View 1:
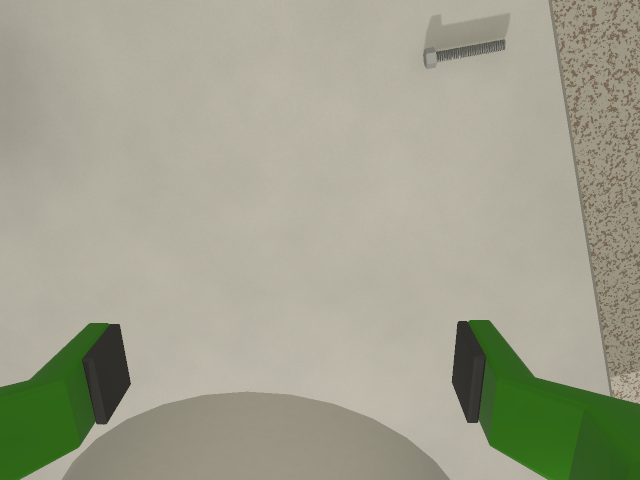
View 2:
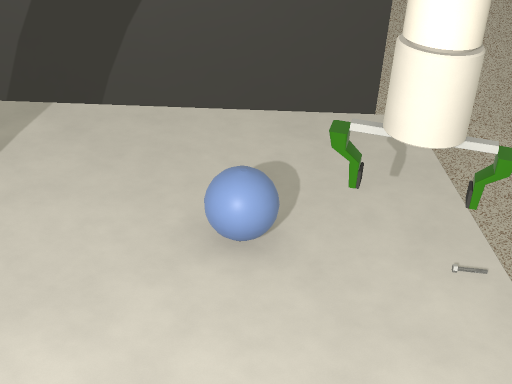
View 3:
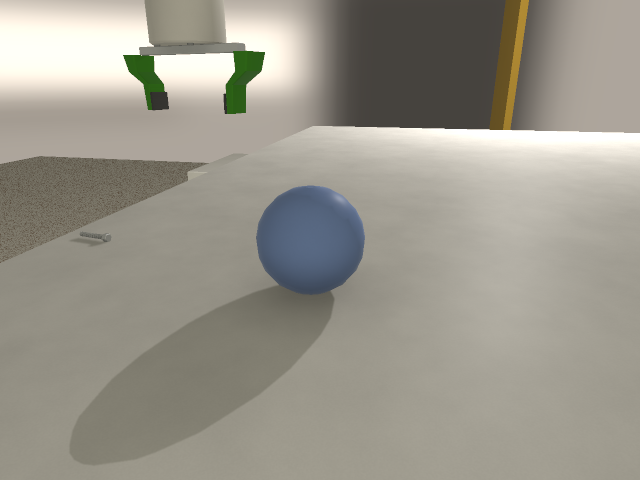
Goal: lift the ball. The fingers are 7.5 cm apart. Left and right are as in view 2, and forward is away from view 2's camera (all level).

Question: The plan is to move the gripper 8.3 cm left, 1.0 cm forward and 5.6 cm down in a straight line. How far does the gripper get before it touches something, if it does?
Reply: All the way
